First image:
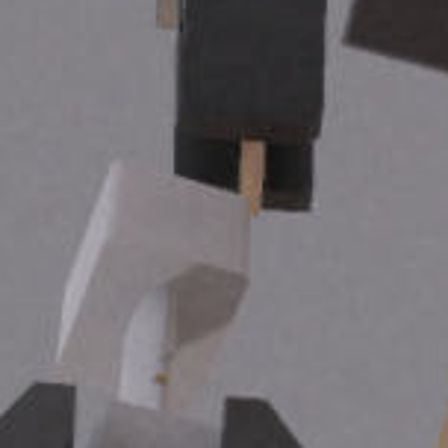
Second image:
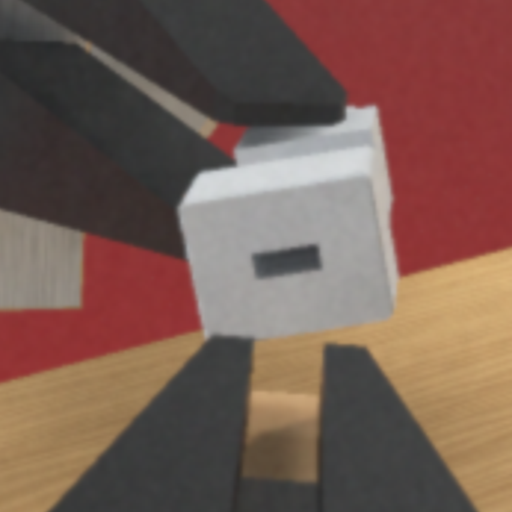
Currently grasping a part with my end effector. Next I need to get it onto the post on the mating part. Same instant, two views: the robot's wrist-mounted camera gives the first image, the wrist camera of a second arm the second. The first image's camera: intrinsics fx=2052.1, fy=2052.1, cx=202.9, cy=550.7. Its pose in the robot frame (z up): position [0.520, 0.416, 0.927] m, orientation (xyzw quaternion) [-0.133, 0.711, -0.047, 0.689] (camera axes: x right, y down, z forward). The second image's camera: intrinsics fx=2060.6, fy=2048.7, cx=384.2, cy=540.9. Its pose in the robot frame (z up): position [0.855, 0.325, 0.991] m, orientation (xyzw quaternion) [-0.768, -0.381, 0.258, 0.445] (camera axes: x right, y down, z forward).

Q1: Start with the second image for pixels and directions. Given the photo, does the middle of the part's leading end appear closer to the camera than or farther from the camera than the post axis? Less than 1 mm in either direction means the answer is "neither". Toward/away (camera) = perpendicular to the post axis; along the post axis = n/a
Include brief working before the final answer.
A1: The second image: leading end at (287, 261), post at (284, 404)
The first image: leading end at (155, 247), post at (251, 192)
Let g be the gap along the axis, d the offset away from the second image's camera, and s the offset to the right in the second image
s ≈ -0.7 mm
In the second image it looks 12.2 mm out along the axis: 0.31 g - 0.95 d - 0.01 s = 12.2
In the first image it looks 5.1 mm out along the axis: 0.52 g + 0.06 d + 0.85 s = 5.1
Solving: g = 12.0 mm, d = -8.9 mm
Final answer: Closer
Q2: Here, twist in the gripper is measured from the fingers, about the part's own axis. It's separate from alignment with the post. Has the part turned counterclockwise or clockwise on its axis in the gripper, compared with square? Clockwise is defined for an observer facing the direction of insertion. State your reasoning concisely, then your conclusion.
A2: Across its leading end, its midline runs from (191, 276) to (382, 246)
Square in the fingers, that would run from (190, 252) to (383, 270)
So it's rolled about 15° clockwise
Final answer: Clockwise
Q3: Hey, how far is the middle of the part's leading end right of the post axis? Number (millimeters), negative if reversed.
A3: -0.7
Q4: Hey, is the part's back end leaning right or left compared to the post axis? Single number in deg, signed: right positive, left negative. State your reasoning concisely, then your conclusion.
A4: Leading end at (287, 261)
50 mm back along its center line: (323, 151)
If it were straight, that would be at (296, 148)
The difference has a component of 26.7 px right
At about 9.26 px/mm, that's 26.7 / 9.26 = 2.9 mm
Its back end leans asin(2.9 / 50) = 3° that way, so its leading end points left
Final answer: 3
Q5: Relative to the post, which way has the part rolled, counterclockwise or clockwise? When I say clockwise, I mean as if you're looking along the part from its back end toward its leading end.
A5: Clockwise
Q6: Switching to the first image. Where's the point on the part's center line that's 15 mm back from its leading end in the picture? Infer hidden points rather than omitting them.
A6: (148, 349)
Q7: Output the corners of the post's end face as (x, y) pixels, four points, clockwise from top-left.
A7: (244, 167), (264, 168), (258, 216), (239, 215)
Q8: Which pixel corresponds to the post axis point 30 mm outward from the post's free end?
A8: (249, 374)
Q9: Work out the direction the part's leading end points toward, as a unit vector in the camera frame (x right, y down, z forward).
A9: [0.03, -0.70, 0.71]
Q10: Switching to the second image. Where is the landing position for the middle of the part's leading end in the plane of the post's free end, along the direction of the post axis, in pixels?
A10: (283, 298)
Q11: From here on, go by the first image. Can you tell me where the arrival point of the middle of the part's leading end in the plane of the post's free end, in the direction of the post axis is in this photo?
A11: (161, 179)
